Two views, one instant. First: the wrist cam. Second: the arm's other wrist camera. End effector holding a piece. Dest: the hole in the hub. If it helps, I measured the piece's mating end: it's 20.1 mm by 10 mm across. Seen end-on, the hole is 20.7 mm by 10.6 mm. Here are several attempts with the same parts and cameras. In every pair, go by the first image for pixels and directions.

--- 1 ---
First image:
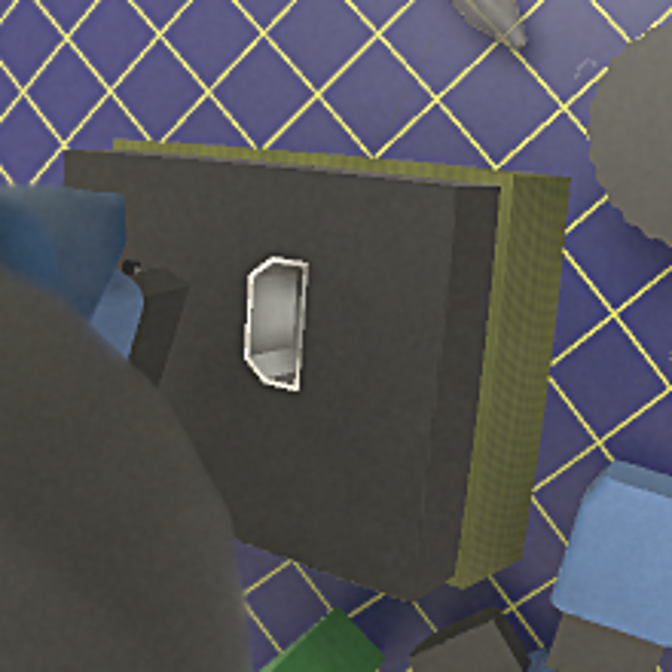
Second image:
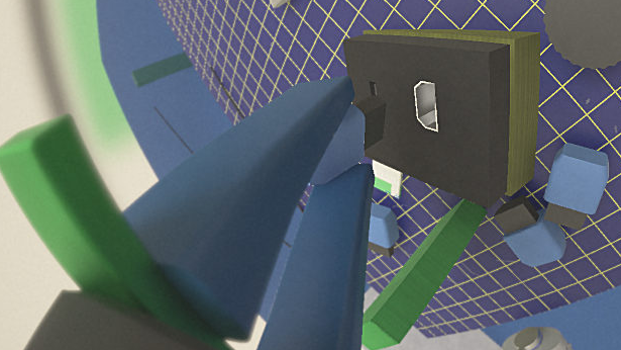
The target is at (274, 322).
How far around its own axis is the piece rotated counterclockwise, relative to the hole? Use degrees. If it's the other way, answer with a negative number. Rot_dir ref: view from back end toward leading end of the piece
-21.5
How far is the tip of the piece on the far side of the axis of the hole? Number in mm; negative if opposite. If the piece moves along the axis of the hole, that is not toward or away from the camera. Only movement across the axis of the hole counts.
10
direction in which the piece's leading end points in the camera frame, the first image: [0.66, -0.21, 0.72]

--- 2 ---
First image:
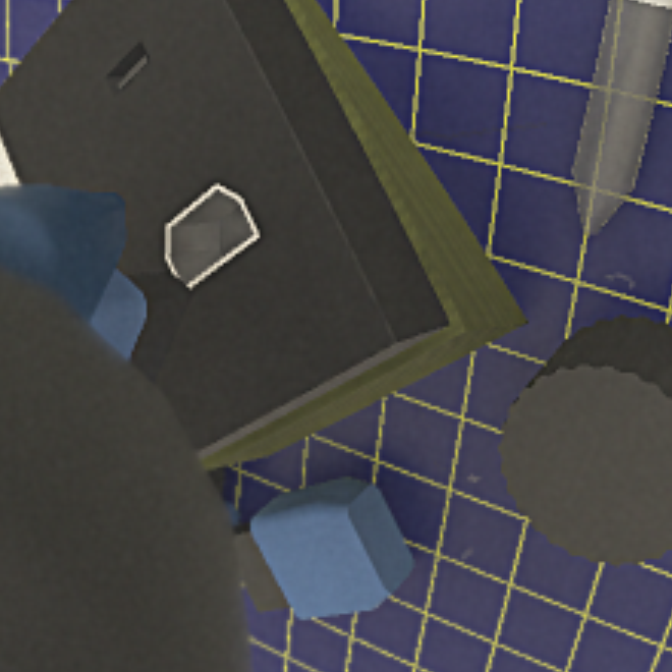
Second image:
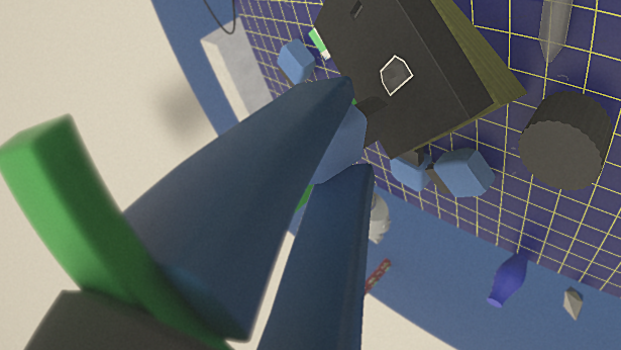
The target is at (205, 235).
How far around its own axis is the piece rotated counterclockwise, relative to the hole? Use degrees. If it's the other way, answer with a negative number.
27.3
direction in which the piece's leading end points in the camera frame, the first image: [0.66, -0.21, 0.72]

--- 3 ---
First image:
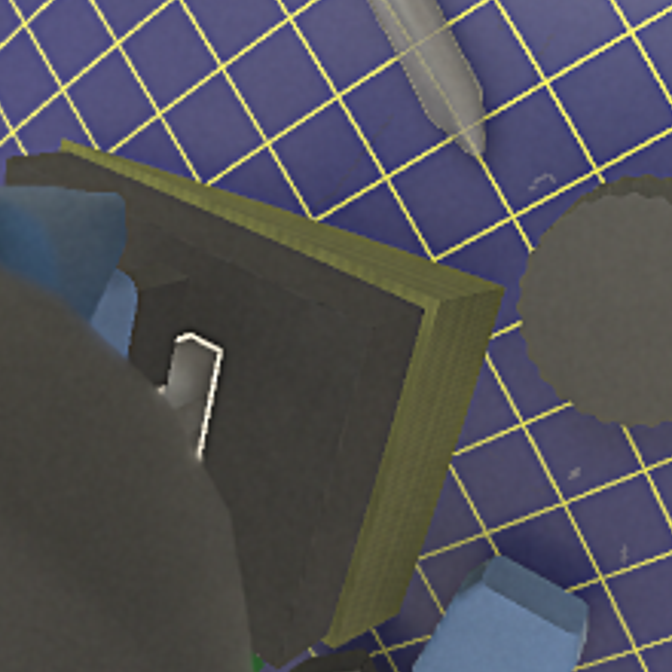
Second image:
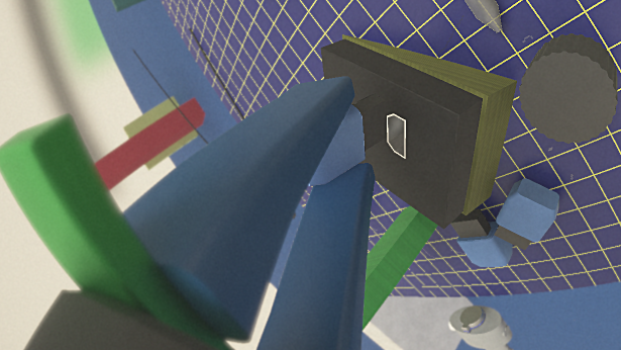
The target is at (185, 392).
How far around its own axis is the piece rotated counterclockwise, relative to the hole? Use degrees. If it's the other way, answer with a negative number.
-4.1
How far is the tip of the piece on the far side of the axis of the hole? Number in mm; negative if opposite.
-9
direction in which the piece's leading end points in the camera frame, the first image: [0.70, -0.23, 0.67]

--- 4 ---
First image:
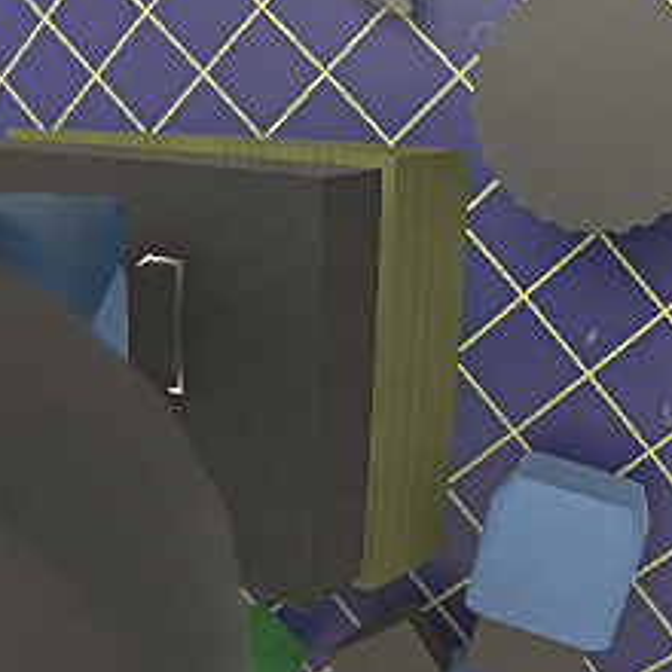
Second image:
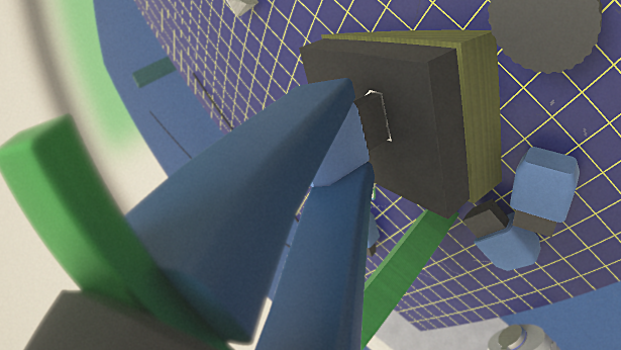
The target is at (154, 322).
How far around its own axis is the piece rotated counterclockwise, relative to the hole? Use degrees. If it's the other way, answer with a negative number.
0.0
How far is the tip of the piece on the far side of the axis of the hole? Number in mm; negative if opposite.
0
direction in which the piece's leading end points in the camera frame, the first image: [0.66, -0.21, 0.72]

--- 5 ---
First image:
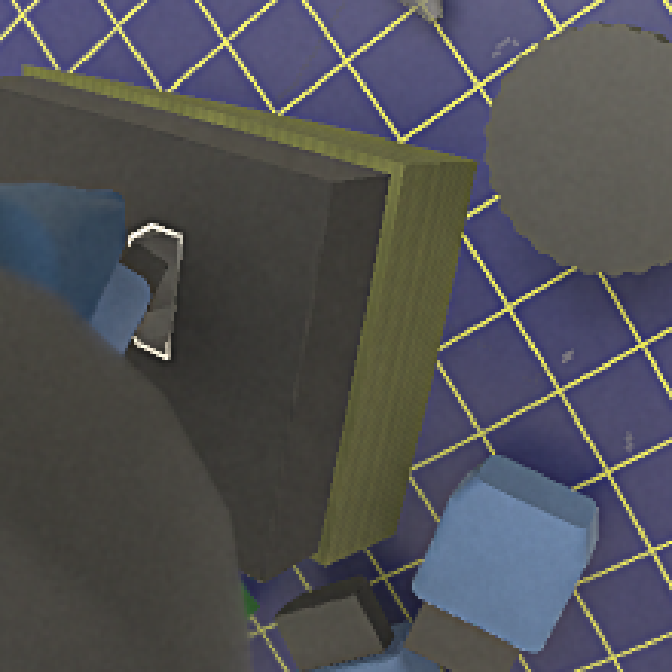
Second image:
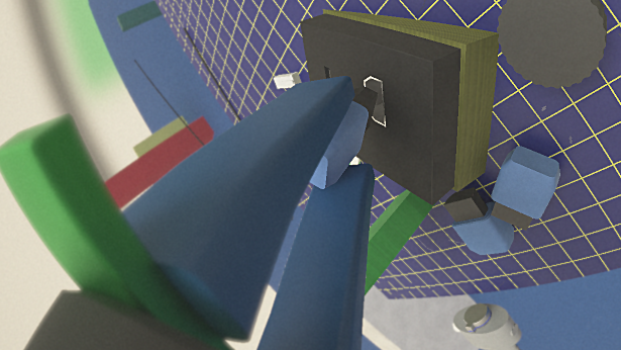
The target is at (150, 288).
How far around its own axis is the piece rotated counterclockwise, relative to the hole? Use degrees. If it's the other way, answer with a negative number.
-21.3
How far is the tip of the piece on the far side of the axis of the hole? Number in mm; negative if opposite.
2
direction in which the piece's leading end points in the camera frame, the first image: [0.38, -0.40, 0.83]
